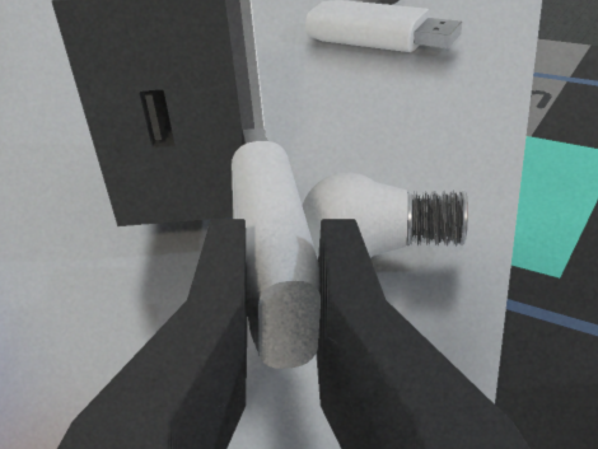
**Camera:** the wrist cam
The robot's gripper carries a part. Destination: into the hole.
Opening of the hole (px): (157, 119)
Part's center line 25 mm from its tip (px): (267, 226)
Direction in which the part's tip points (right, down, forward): [-0.11, -0.64, 0.76]
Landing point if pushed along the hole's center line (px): (253, 139)
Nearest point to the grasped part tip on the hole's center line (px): (153, 137)

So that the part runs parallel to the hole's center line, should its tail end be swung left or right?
Left

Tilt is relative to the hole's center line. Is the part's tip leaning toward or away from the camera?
It's leaning away from the camera.

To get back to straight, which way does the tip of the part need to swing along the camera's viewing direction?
Toward the camera

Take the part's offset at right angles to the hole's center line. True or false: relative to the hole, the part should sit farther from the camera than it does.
False

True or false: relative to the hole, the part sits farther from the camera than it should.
True

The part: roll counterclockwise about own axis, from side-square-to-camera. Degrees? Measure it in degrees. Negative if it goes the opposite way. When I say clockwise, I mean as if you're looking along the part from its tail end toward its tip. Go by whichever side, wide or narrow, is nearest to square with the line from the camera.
-10.3

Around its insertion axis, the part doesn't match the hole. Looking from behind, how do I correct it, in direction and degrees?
Counter-clockwise by 5.8°

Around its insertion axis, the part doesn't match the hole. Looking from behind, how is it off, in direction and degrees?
Clockwise by 5.8°
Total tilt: 6.8°
